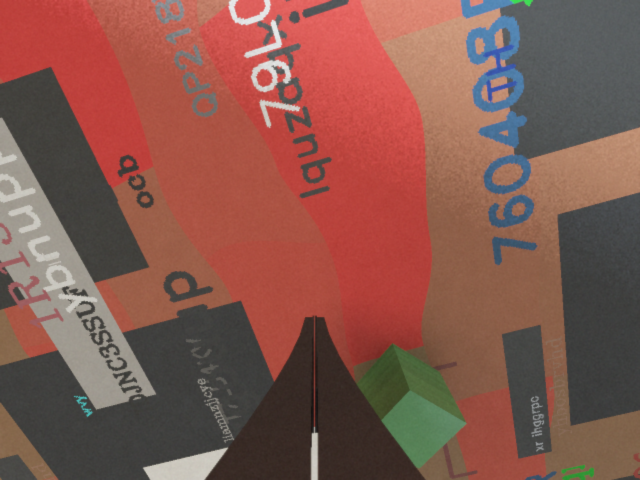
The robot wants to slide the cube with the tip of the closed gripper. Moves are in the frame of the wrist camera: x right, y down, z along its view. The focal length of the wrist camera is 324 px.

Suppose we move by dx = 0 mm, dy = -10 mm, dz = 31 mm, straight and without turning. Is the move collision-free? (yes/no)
no

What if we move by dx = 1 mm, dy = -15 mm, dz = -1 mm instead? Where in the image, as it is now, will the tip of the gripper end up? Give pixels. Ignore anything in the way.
(316, 294)

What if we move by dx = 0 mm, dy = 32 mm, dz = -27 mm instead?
(313, 465)
